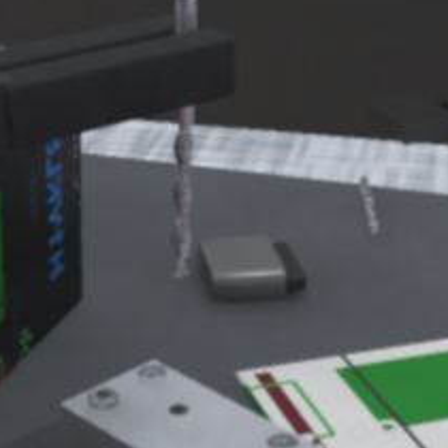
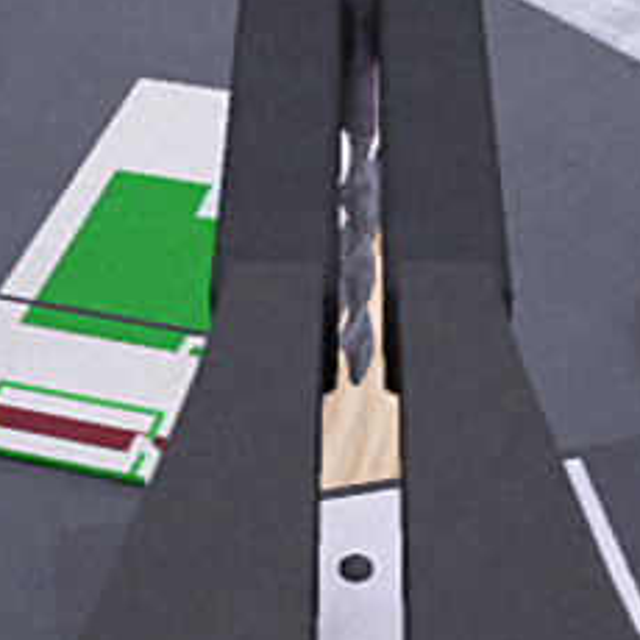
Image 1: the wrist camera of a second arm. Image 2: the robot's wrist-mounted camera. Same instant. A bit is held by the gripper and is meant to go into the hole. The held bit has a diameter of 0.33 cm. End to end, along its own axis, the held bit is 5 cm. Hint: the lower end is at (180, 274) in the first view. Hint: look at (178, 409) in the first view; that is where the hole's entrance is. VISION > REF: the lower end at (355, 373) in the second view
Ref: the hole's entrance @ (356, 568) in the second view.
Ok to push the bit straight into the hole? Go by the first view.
Yes. It's lined up and straight, so push it straight in.
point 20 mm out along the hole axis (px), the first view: (180, 308)
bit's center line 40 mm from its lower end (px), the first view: (185, 48)
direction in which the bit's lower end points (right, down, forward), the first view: [-0.03, 0.94, 0.34]
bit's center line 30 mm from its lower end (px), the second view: (359, 100)
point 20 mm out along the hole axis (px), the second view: (355, 425)
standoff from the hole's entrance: 26.5 mm
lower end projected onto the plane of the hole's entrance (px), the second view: (356, 568)
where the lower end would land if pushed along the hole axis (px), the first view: (178, 409)
